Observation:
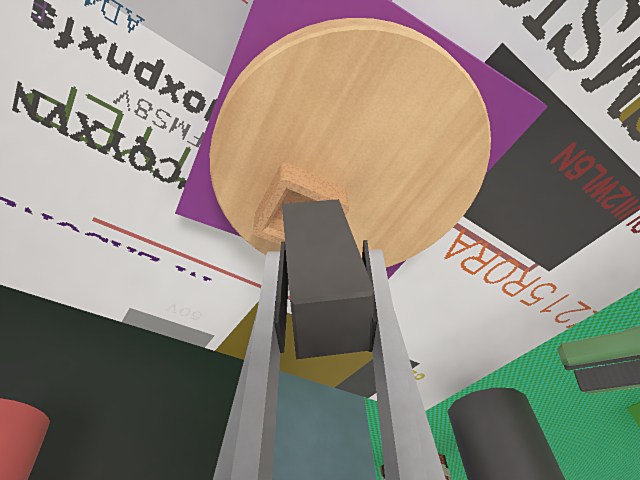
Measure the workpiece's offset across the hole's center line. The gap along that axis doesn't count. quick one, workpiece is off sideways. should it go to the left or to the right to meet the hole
to the left

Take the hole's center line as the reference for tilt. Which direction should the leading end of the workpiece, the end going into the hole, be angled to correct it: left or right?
right

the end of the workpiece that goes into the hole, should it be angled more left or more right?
right

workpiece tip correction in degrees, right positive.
4

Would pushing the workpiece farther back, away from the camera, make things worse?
No

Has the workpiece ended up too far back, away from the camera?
No

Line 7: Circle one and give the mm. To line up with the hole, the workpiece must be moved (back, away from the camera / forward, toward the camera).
Back, away from the camera, 15.0 mm

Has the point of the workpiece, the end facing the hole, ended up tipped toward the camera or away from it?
Away from it

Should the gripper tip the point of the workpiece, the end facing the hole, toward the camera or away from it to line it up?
Toward the camera

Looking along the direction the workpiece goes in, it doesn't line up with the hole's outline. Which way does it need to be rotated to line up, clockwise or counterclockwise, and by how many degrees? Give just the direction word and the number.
clockwise 30
